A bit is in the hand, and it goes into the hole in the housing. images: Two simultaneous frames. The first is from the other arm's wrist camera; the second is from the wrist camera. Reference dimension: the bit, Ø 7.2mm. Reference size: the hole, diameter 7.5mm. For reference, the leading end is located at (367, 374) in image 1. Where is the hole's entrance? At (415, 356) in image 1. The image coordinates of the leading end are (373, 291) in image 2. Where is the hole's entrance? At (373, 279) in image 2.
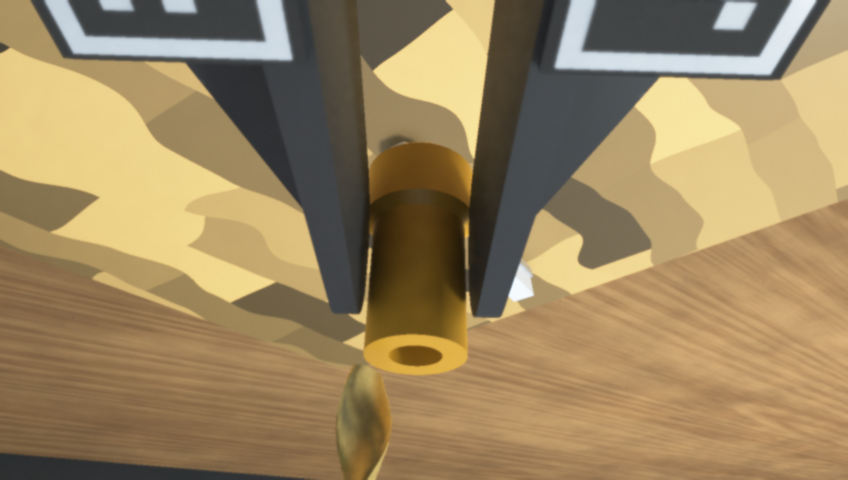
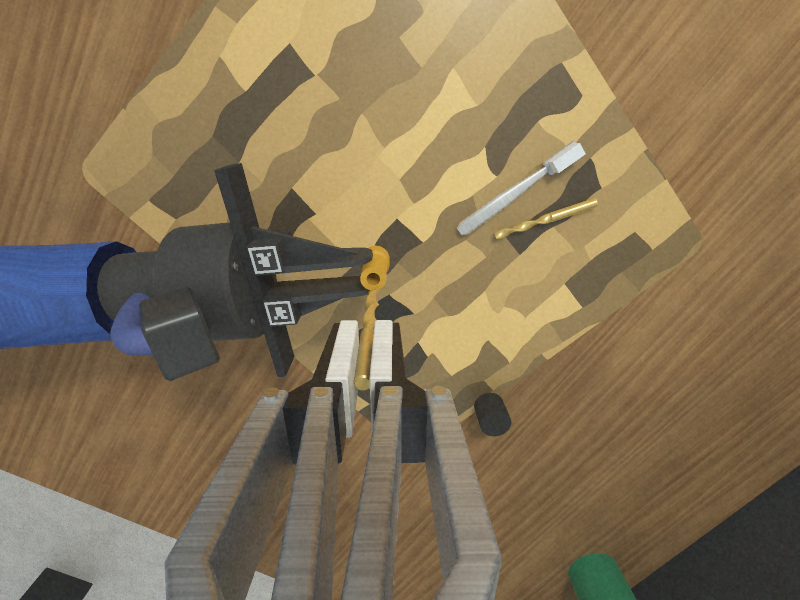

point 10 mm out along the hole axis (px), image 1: (413, 429)
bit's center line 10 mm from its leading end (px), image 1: (361, 450)
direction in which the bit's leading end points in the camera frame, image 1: [0.02, -0.84, 0.55]
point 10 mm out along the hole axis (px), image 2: (372, 286)
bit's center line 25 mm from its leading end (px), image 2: (371, 313)
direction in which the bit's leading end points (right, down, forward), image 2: [-0.01, -0.45, 0.89]
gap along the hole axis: 2.9 mm
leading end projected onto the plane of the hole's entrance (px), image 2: (373, 289)
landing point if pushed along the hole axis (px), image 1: (369, 353)

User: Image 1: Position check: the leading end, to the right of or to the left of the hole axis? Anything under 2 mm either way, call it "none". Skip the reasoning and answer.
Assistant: left

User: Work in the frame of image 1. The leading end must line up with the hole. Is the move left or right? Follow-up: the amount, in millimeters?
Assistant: 6.4 mm right
